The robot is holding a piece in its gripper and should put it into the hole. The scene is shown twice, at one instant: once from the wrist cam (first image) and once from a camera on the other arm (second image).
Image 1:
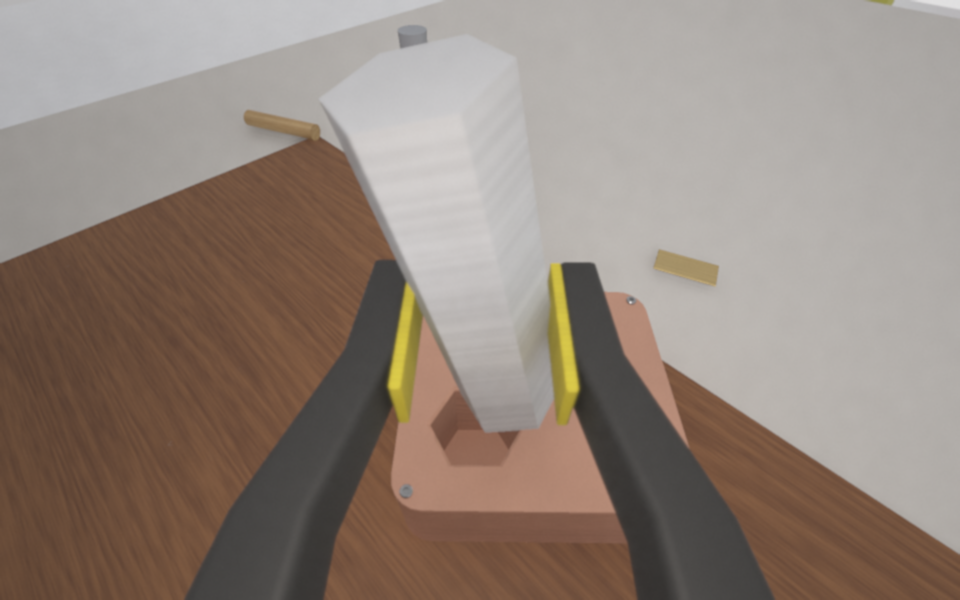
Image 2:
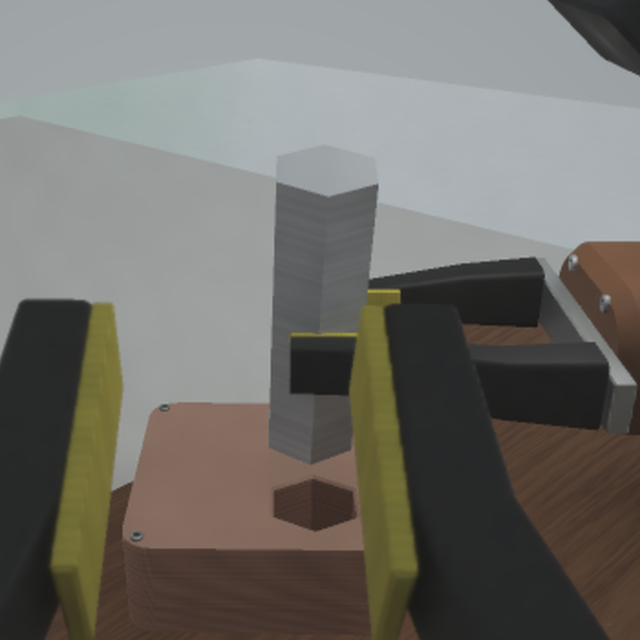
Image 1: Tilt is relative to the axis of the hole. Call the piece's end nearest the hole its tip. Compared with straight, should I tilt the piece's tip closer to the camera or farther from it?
Closer to the camera.
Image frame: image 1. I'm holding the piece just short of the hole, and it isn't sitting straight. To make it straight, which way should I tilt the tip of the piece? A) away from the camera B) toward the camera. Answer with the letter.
B
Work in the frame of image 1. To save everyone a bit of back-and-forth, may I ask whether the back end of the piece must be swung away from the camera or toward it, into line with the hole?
Away
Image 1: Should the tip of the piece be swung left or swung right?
It should be swung left.
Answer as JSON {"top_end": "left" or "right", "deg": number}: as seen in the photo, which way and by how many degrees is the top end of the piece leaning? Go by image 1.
{"top_end": "left", "deg": 12}
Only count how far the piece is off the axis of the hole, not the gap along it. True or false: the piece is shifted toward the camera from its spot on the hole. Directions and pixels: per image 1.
False
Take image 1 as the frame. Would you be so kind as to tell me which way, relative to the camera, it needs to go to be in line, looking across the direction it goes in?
Toward the camera
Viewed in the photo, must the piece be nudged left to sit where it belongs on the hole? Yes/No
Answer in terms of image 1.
Yes
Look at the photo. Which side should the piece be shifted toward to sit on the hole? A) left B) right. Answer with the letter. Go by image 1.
A
